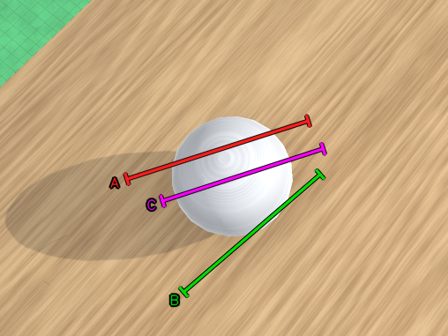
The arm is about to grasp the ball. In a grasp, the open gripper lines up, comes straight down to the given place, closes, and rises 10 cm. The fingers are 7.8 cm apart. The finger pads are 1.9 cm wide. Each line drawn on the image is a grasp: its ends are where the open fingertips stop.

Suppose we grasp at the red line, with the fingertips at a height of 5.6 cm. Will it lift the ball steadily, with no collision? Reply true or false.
false
